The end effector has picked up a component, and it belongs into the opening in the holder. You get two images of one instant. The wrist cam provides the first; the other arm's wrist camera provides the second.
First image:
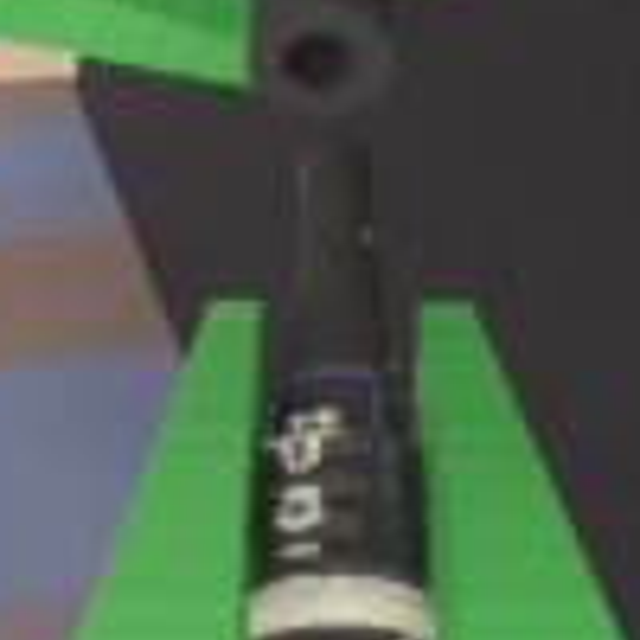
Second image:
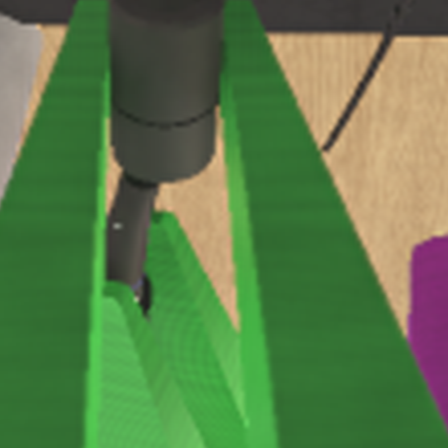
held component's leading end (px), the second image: (142, 173)
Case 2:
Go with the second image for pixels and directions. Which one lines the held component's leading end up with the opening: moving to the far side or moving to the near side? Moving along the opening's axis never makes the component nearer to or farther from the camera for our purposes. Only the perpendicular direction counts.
near side
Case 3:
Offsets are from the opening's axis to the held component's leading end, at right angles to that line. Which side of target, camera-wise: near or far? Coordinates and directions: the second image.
Far.
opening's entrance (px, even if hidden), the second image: (163, 145)
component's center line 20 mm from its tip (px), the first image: (339, 357)
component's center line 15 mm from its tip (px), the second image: (123, 236)
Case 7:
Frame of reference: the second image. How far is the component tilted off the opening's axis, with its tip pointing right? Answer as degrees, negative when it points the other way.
10.7
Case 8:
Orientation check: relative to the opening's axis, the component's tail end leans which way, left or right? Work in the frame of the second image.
left
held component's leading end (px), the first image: (338, 155)
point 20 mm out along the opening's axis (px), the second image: (161, 243)
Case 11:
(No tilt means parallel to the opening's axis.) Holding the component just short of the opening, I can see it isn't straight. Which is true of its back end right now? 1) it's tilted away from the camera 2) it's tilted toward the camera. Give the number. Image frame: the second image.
1
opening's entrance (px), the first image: (319, 63)
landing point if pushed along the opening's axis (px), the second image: (142, 130)
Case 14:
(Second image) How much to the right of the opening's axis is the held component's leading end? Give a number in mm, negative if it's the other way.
-2.8
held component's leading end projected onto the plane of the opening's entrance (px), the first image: (337, 93)
